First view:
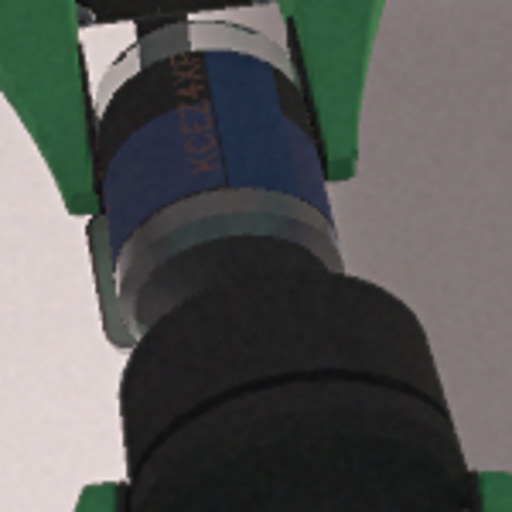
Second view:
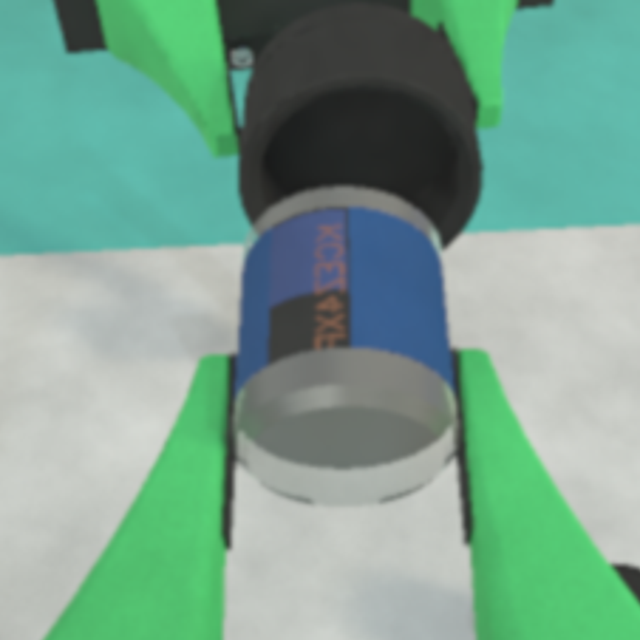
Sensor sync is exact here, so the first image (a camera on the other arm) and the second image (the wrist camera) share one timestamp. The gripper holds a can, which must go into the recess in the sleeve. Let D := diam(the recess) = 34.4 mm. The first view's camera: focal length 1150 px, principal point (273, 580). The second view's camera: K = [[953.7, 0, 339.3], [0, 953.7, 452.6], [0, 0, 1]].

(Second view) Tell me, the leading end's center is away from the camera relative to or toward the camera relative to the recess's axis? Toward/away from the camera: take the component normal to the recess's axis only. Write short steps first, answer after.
Leading end at (341, 252), recess at (360, 188)
Gap along the axis ≈ 14.5 mm
Pushed straight in, it lands at (340, 196)
Its miss has a component of 7.0 px away from the camera
Scale that way ≈ 4.85 px/mm
Offset = 7.0 / 4.85 = 1.4 mm
So: away

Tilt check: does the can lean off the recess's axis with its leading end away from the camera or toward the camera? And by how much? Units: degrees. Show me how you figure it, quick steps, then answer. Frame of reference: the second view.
Leading end at (341, 252)
30 mm back along its center line: (344, 406)
If it were straight, that would be at (344, 390)
The difference has a component of 16.7 px away from the camera
At about 4.57 px/mm, that's 16.7 / 4.57 = 3.7 mm
Its rear end leans asin(3.7 / 30) = 7° that way, so its leading end points toward the camera
So: toward, 7°

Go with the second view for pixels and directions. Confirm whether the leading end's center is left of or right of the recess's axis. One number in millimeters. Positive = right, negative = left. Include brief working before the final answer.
Leading end at (341, 252), recess at (360, 188)
Gap along the axis ≈ 14.5 mm
Pushed straight in, it lands at (340, 196)
Its miss has a component of 20.2 px left
Scale that way ≈ 5.85 px/mm
Offset = 20.2 / 5.85 = 3.5 mm
So: -3.5
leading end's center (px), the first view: (234, 305)
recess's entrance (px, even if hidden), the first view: (275, 387)
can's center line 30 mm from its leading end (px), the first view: (205, 146)
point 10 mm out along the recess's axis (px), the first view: (264, 333)
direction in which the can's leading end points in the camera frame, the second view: [-0.01, -0.86, 0.51]
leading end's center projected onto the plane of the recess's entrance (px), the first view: (249, 383)

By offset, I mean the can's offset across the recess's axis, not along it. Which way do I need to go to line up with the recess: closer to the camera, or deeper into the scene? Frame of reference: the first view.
Deeper into the scene.
